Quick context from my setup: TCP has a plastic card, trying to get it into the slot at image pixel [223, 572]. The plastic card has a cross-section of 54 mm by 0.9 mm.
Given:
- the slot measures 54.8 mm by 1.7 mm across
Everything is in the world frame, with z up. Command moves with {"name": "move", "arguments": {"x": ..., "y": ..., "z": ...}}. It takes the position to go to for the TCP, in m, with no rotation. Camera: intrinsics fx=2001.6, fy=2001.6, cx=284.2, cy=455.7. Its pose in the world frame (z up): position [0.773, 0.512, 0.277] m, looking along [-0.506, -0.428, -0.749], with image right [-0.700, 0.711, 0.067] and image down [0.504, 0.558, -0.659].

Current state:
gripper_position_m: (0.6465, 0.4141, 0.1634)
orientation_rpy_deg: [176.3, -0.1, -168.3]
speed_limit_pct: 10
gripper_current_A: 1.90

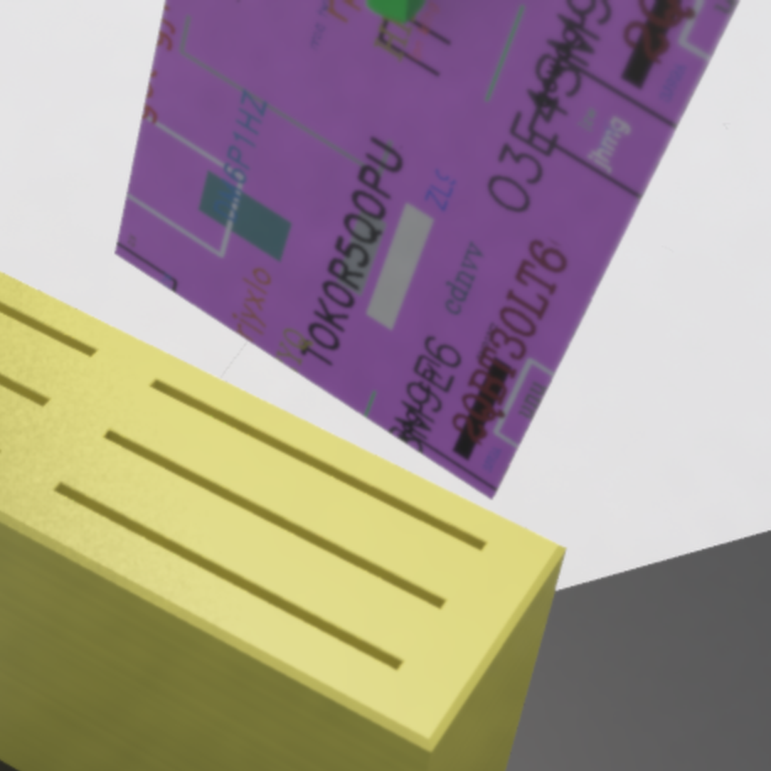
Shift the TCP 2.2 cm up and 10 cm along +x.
{"name": "move", "arguments": {"x": 0.7465, "y": 0.4141, "z": 0.1854}}
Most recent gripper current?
1.90 A
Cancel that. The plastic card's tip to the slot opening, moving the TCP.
{"name": "move", "arguments": {"x": 0.6484, "y": 0.4059, "z": 0.1192}}
